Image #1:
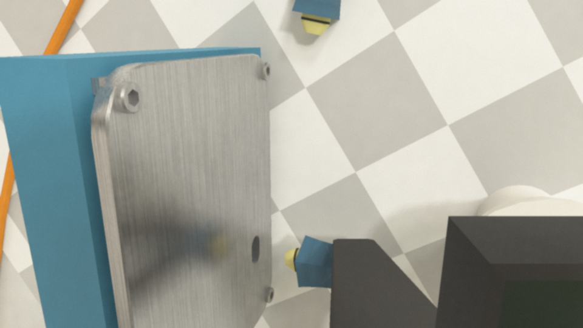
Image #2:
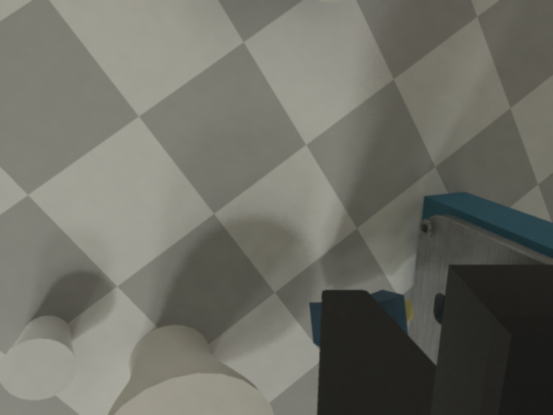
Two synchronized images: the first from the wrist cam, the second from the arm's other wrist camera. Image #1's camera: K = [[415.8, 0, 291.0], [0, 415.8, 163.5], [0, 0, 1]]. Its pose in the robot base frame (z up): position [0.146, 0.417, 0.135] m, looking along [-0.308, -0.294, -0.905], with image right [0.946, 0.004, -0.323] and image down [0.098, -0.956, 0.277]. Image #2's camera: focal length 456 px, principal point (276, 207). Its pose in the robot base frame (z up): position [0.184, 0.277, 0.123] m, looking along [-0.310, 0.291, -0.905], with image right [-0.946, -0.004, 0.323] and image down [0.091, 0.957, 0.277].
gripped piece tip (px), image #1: (286, 258)
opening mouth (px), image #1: (255, 250)
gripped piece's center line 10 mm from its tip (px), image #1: (315, 263)
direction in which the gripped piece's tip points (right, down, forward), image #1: [-0.95, -0.09, 0.31]
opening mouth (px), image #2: (440, 309)
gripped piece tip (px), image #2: (410, 309)
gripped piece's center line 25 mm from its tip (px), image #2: (335, 323)
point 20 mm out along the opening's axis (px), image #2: (384, 320)
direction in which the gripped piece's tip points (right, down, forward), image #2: [0.95, -0.09, 0.31]
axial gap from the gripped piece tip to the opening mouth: 10.8 mm
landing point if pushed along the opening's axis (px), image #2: (439, 303)
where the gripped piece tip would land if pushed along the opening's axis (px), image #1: (256, 253)

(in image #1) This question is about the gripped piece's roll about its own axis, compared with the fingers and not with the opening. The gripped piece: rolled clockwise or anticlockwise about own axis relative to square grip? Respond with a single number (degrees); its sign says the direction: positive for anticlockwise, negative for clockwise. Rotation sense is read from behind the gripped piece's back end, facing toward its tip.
18

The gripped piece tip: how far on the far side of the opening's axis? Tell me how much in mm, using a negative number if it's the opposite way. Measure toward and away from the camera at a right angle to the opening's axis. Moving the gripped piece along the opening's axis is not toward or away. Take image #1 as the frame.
1.4

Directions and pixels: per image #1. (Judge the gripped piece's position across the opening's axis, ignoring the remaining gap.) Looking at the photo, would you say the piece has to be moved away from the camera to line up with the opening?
No

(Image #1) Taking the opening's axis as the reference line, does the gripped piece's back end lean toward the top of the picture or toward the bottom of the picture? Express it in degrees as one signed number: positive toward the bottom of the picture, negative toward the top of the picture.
0

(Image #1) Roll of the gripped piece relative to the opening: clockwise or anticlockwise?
anticlockwise

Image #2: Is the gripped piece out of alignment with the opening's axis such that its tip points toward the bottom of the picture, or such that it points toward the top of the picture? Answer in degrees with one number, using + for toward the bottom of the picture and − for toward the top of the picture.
0
